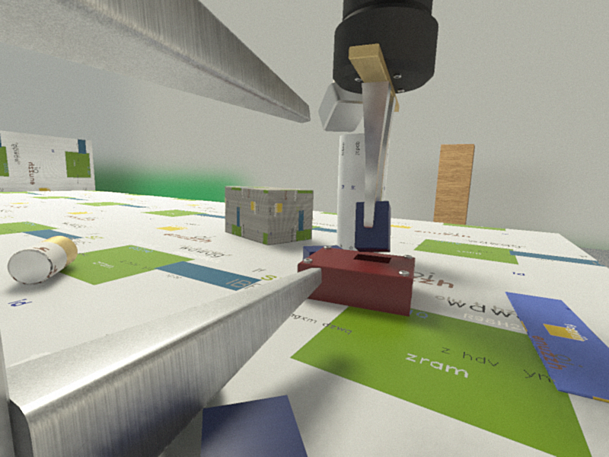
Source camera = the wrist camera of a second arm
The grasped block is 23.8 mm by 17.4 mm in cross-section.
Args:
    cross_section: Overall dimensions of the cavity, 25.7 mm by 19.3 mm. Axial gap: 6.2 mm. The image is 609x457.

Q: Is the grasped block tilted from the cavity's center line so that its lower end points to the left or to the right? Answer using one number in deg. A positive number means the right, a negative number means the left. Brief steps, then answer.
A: Lower end at [372, 250]
10 mm back along its center line: [373, 237]
If it were straight, that would be at [373, 237]
The difference has a component of 0.7 px to the left
At about 1.39 px/mm, that's 0.7 / 1.39 = 0.5 mm
Its rear end leans asin(0.5 / 10) = 3° that way, so its lower end points to the right
Final answer: 3

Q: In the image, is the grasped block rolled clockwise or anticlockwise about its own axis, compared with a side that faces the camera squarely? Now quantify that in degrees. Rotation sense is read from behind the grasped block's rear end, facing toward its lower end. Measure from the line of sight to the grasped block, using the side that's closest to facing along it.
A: 8° clockwise

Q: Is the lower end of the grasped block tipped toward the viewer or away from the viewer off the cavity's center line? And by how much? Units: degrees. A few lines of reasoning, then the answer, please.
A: If it were straight, the grasped block would be seen about 78° from end-on
It's seen about 99° from end-on
Its rear end leans 99 - 78 = 21° away from the viewer, so its lower end points toward the viewer
Final answer: 21° toward

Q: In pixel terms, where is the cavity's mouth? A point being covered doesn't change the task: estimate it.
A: [372, 258]

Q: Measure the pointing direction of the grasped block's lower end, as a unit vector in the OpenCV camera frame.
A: [-0.07, 0.97, -0.22]

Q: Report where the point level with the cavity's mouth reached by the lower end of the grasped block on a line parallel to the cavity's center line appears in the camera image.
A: [372, 258]
